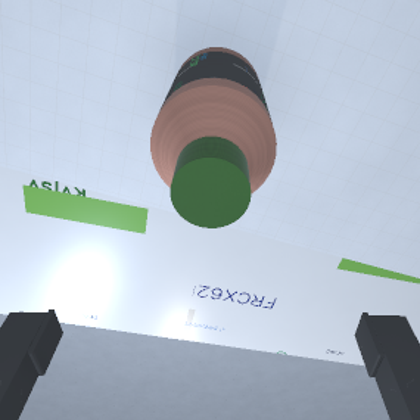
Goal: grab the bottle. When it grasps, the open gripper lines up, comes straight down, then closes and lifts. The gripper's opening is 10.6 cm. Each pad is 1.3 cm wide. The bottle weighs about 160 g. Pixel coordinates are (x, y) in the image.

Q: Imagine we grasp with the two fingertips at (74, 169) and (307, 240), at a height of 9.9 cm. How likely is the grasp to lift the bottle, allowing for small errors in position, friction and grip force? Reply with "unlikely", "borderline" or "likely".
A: unlikely
